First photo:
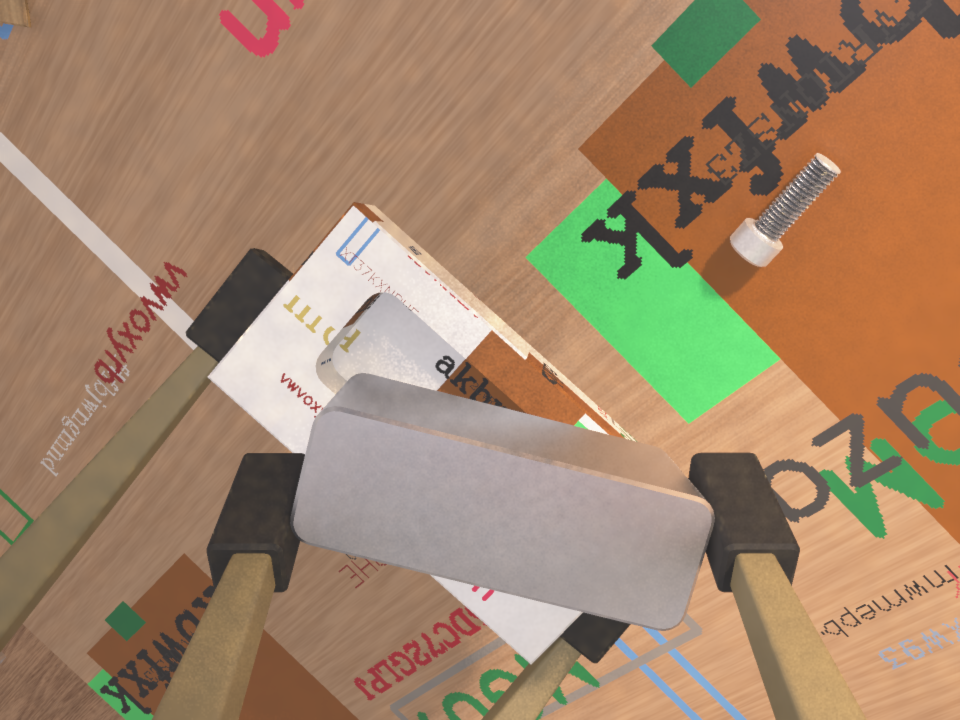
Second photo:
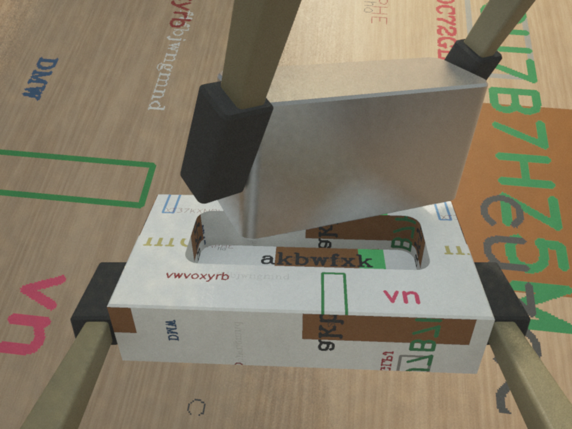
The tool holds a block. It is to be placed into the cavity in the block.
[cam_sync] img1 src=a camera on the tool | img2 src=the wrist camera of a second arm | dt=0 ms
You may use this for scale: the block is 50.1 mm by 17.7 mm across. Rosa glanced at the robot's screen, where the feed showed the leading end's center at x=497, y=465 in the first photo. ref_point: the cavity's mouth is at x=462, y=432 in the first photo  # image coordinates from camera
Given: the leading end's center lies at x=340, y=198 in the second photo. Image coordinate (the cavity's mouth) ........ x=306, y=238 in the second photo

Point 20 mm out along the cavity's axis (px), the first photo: x=445, y=463
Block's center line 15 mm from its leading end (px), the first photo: x=500, y=495
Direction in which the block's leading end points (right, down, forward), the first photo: [0.00, -0.14, 0.99]
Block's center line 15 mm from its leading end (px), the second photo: x=350, y=132
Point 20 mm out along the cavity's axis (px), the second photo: x=308, y=158
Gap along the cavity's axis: 9.3 mm
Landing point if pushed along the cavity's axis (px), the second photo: x=337, y=232
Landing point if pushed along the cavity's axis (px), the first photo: x=502, y=450
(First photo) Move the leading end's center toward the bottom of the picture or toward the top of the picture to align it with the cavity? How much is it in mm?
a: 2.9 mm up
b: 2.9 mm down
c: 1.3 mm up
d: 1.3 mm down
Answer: a
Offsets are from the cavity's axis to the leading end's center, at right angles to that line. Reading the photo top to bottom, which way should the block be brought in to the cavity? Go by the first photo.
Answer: Toward the top
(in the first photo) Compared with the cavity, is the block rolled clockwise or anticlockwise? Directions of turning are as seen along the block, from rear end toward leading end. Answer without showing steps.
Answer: Anticlockwise
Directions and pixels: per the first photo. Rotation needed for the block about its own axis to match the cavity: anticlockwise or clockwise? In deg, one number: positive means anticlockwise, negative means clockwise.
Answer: -27
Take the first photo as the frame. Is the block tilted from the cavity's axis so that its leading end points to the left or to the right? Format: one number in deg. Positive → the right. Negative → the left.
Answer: -6
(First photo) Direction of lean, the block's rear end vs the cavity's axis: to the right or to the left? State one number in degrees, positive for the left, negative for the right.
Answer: -6
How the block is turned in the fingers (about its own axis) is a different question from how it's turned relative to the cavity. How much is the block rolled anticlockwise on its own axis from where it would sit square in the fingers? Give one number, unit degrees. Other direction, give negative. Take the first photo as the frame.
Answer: -15
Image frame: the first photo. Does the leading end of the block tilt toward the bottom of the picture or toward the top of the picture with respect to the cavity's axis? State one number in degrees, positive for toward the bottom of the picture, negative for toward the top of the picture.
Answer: 0
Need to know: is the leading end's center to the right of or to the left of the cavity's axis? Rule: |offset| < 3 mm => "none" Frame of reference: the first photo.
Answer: Right
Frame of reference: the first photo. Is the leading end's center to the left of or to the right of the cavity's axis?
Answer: Right
